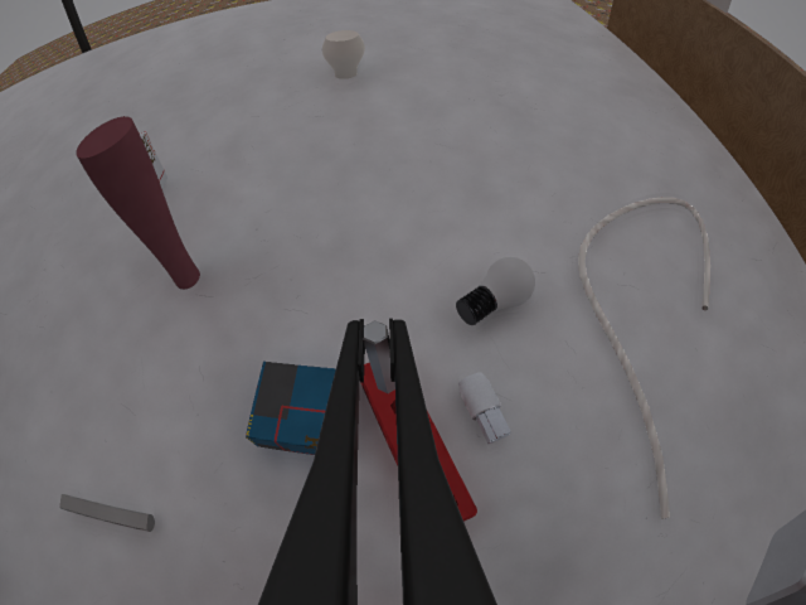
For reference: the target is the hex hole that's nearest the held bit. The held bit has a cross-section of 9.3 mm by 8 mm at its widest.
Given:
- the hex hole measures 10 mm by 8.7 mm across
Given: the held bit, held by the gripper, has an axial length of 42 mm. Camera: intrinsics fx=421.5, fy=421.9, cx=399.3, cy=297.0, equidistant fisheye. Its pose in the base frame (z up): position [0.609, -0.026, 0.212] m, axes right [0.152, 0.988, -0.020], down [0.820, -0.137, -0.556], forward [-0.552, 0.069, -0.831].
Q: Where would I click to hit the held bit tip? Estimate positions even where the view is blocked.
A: (387, 383)
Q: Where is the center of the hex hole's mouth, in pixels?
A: (400, 406)
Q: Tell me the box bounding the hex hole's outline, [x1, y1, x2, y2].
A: [390, 397, 410, 415]
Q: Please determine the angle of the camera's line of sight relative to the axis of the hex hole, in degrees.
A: 19.0
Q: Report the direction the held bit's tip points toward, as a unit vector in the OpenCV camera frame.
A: [0.08, 0.58, 0.81]
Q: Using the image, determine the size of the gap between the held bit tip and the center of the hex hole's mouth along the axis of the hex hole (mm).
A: 35.4
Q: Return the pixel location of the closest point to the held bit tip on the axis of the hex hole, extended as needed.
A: (398, 378)
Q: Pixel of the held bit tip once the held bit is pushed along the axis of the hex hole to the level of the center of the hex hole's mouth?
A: (391, 411)
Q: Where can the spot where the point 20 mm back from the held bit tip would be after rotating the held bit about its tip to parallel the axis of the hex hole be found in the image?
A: (385, 363)
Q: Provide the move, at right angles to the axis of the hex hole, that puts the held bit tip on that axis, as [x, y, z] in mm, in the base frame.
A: [-1.7, 4.9, 0.0]
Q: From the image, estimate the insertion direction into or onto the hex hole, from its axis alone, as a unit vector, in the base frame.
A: [0.00, 0.00, -1.00]
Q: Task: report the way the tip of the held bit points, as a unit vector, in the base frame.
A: [0.04, 0.05, -1.00]
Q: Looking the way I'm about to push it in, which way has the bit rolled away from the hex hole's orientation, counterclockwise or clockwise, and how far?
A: Clockwise, 21.9°.
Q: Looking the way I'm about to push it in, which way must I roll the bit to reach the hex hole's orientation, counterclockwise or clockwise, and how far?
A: Counterclockwise, 21.9°.
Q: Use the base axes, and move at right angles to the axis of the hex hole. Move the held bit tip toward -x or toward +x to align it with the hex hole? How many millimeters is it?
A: 1.7 mm -x
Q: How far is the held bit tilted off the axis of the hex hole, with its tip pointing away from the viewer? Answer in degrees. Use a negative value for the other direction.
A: -2.3
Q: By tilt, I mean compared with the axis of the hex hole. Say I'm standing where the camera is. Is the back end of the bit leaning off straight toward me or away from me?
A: Away
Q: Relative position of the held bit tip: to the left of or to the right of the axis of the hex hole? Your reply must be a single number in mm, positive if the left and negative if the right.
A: 4.7
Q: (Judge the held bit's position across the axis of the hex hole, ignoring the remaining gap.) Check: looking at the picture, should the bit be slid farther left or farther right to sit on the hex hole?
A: Farther right
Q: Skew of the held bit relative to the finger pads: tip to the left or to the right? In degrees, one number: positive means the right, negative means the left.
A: 4.7
